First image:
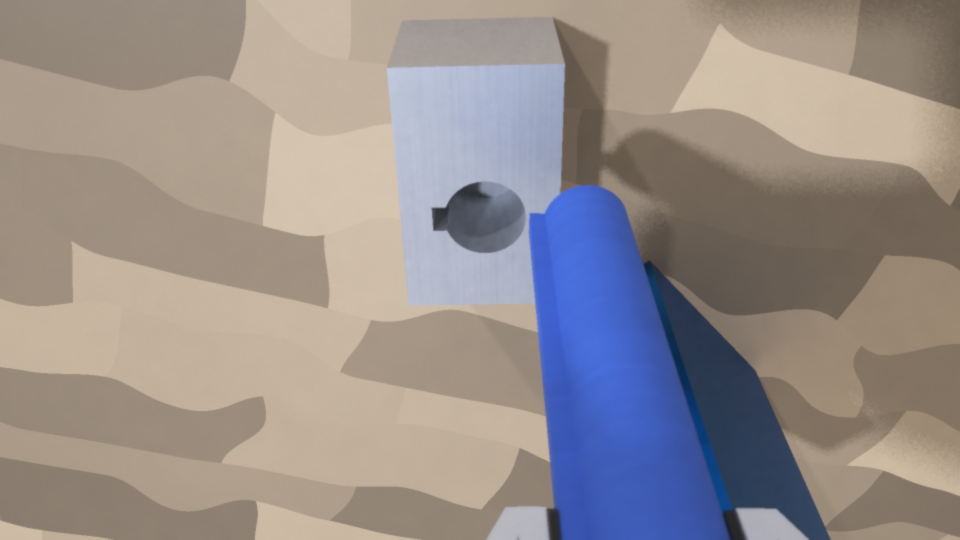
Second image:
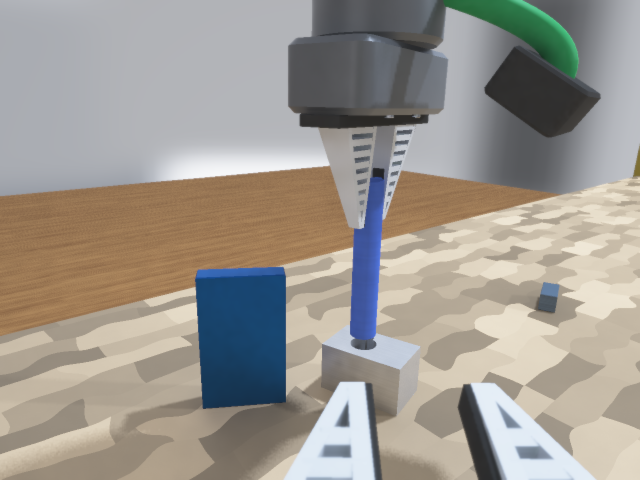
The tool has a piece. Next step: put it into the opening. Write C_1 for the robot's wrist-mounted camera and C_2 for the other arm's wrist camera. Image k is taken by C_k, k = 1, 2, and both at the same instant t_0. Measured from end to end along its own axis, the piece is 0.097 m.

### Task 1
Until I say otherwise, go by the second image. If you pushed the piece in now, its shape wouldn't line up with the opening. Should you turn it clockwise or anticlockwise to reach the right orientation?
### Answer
Turn it anticlockwise.
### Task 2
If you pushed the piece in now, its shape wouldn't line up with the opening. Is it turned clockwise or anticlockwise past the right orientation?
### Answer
It's turned clockwise past it.
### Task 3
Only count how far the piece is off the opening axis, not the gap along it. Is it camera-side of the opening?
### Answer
Yes.
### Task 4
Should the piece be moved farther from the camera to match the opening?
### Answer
Yes
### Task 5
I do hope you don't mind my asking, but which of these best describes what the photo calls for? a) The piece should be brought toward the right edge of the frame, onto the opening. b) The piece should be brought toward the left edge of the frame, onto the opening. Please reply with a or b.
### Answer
a
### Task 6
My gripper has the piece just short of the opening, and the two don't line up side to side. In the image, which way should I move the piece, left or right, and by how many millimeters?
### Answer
Right, 0.8 mm
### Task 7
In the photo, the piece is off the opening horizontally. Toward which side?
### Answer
The left side
